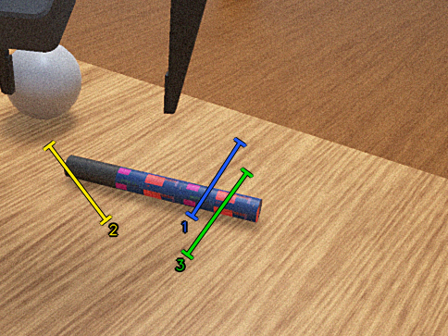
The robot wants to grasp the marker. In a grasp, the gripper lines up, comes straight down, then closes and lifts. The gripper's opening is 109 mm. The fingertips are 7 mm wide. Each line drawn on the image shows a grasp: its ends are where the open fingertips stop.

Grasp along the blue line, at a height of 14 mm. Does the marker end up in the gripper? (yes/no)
no
